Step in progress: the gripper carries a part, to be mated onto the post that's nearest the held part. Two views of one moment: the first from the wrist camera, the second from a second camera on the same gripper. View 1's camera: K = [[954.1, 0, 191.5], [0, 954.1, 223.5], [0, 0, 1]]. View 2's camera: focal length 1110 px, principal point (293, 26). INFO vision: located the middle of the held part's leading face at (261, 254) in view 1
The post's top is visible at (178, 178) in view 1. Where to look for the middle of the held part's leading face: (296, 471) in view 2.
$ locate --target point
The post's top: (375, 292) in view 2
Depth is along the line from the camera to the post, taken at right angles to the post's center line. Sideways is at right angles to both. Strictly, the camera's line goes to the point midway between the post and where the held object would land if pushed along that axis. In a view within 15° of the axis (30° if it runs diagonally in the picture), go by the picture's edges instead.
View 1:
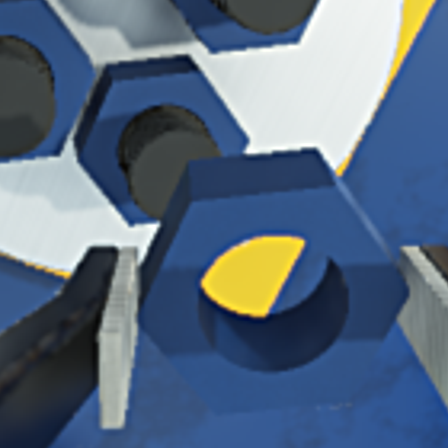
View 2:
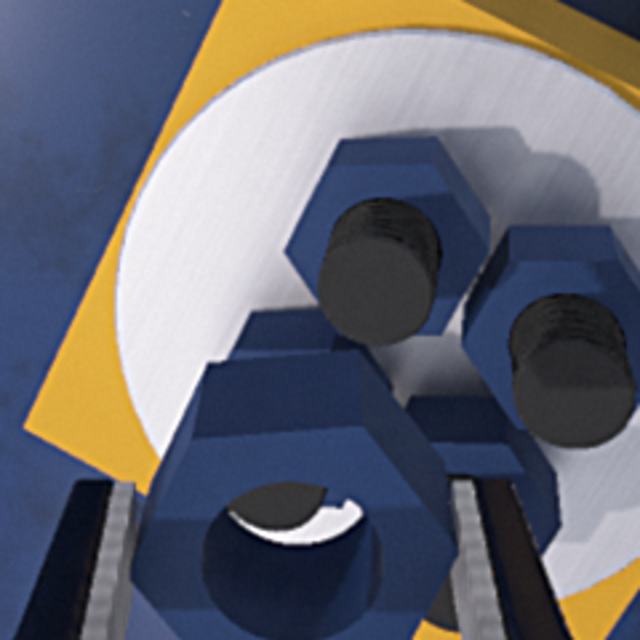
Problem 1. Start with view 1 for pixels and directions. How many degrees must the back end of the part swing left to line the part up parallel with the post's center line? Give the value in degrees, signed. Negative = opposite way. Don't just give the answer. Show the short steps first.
Leading end at (261, 254)
10 mm back along its center line: (268, 283)
If it were straight, that would be at (278, 283)
The difference has a component of 9.0 px left
At about 7.17 px/mm, that's 9.0 / 7.17 = 1.3 mm
Its back end leans asin(1.3 / 10) = 7° that way, so its leading end points right
Answer: -7
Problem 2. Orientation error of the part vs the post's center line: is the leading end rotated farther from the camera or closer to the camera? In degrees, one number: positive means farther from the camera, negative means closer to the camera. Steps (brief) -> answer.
Leading end at (261, 254)
10 mm back along its center line: (268, 283)
If it were straight, that would be at (278, 283)
The difference has a component of 4.4 px closer to the camera
At about 6.24 px/mm, that's 4.4 / 6.24 = 0.7 mm
Its back end leans asin(0.7 / 10) = 4° that way, so its leading end points farther from the camera
Answer: 4
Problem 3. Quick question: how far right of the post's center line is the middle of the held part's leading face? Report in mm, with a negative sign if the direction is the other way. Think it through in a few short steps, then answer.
Leading end at (261, 254), post at (178, 178)
Gap along the axis ≈ 45.2 mm
Pushed straight on, it lands at (205, 158)
Its miss has a component of 33.2 px right
Scale that way ≈ 5.19 px/mm
Offset = 33.2 / 5.19 = 6.4 mm
Answer: 6.4
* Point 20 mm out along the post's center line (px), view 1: (196, 217)
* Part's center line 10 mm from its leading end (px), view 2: (293, 523)
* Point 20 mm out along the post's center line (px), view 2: (361, 351)
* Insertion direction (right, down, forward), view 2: [0.17, -0.19, 0.97]
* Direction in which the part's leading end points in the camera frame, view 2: [0.03, -0.20, 0.98]
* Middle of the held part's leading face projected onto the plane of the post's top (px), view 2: (342, 311)
